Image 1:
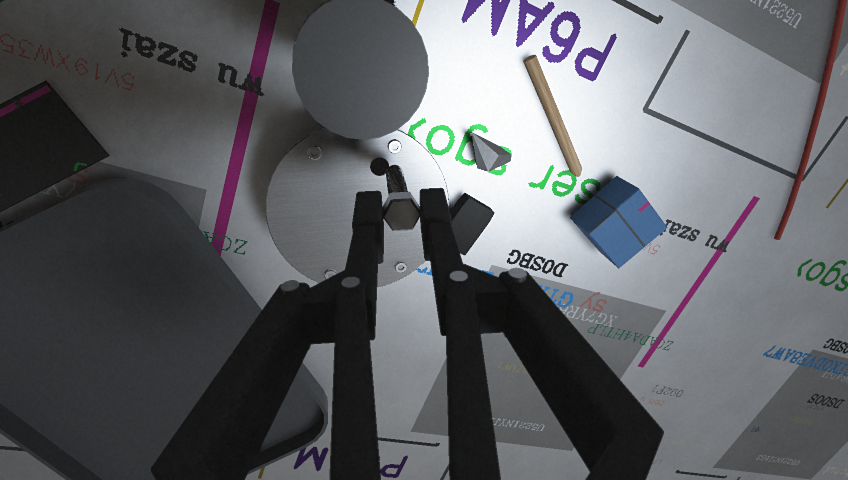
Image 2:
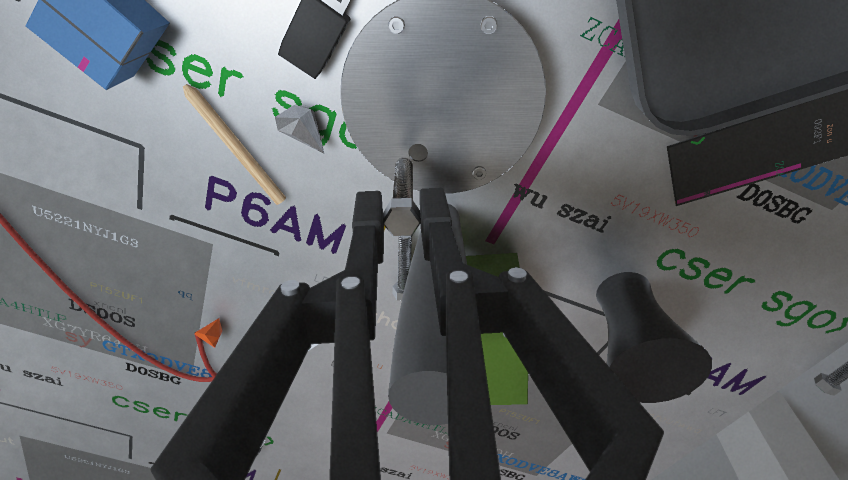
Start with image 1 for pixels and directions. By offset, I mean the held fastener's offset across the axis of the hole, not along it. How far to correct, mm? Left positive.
5.3 mm
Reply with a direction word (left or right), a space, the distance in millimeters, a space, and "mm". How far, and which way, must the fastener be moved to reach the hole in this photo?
left 5.3 mm
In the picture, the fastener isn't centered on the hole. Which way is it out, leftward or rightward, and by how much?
Rightward, 5.3 mm
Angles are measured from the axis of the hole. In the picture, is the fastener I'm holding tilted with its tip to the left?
No
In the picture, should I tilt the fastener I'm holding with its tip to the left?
Yes
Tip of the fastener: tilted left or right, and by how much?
Right by 4°
